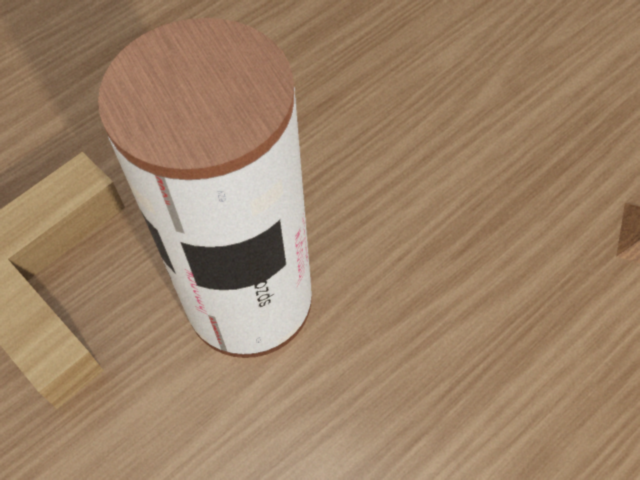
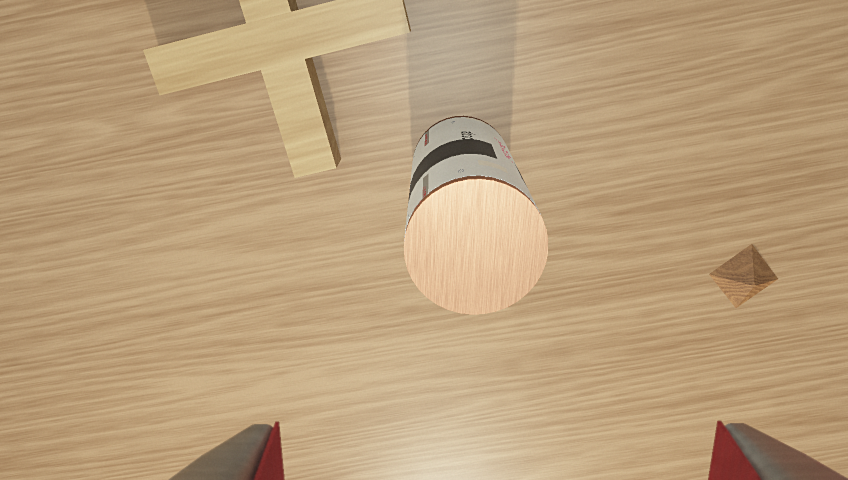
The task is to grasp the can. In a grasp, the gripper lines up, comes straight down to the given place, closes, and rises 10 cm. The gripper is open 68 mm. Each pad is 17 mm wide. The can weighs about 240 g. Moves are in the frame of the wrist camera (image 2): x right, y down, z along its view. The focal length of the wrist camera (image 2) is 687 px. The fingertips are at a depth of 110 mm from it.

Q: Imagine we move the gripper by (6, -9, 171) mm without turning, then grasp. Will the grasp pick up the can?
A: No

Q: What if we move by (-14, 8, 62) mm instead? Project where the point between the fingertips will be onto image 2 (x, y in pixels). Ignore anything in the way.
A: (413, 417)

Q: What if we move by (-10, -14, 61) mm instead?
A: (431, 331)

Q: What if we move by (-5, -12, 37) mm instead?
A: (454, 351)
